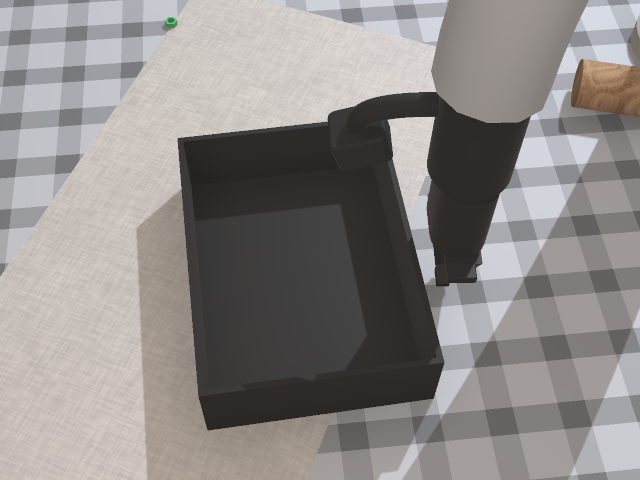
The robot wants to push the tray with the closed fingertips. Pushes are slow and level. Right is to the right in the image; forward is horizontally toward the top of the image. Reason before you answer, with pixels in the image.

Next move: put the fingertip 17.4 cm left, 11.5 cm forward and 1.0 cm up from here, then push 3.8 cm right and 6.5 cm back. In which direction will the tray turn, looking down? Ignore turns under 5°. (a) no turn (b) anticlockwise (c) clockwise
Center of mass: (300, 269)
Path: (212, 145) to (257, 212)
Looking along the push, its line passes 0.2 cm right of the center of mass.
That leaves almost no lever to turn it.
Answer: a
